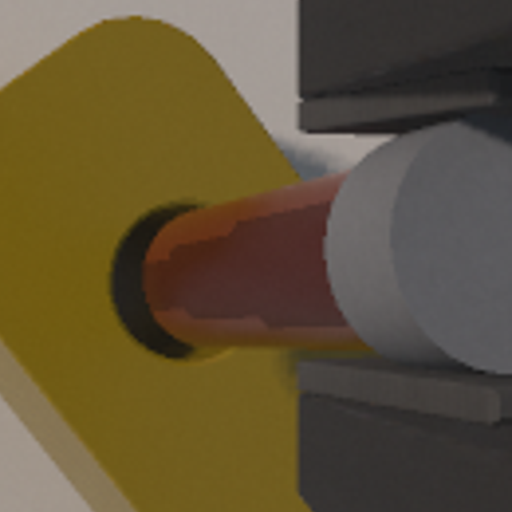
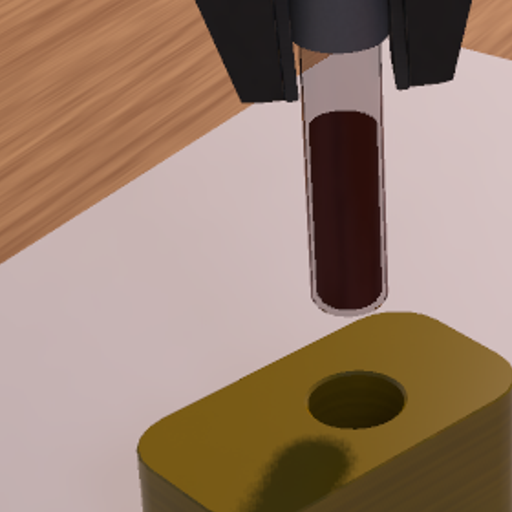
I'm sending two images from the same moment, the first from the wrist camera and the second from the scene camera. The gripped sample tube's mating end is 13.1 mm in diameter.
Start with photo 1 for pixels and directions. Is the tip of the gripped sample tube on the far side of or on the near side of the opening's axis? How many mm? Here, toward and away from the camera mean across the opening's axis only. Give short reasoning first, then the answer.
Photo 1: tip at (207,278), opening at (190,282)
Photo 2: tip at (349,298), opening at (356,399)
Let g be the gap along the axis, d the offset away from photo 1's camera, and s the offset downward in photo 1
s ≈ -0.2 mm
In photo 1 it looks 1.6 mm out along the axis: 0.29 g + 0.96 d = 1.6
In photo 2 it looks 17.0 mm out along the axis: 0.82 g - 0.56 d - 0.09 s = 17.0
Solving: g = 18.1 mm, d = -3.8 mm
Answer: Near side, 3.8 mm
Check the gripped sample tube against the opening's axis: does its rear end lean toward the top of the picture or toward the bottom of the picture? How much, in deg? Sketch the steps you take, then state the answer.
Tip at (207,278)
50 mm back along its center line: (442,249)
If it were straight, that would be at (442,249)
The difference has a component of 0.0 px toward the top of the picture
At about 15.51 px/mm, that's 0.0 / 15.51 = 0.0 mm
Its rear end leans asin(0.0 / 50) = 0° that way
Answer: 0°
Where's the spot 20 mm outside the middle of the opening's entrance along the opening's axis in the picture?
(252,275)
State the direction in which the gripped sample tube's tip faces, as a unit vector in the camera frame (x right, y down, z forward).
[-0.39, 0.06, 0.92]
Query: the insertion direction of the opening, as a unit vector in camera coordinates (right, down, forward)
[-0.39, 0.06, 0.92]
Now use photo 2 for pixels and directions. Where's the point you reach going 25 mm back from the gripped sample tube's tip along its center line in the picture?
(344,168)
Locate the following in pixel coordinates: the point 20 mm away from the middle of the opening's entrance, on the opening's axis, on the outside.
(352,300)
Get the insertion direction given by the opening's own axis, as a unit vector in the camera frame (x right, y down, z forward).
[0.00, 0.88, 0.48]
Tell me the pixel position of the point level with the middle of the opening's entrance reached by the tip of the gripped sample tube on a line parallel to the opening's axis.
(353,386)
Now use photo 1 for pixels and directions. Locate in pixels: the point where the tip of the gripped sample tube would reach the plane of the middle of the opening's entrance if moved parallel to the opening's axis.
(155,285)
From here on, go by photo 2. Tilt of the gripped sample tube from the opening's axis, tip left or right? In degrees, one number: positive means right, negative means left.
0
